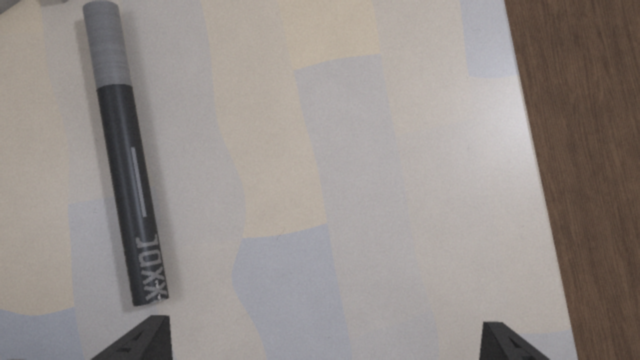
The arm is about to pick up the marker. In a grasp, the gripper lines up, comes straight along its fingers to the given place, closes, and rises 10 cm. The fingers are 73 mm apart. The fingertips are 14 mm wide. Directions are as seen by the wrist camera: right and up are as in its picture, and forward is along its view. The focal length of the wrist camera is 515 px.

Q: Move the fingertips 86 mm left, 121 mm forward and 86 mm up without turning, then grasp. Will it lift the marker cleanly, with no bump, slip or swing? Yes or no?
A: Yes
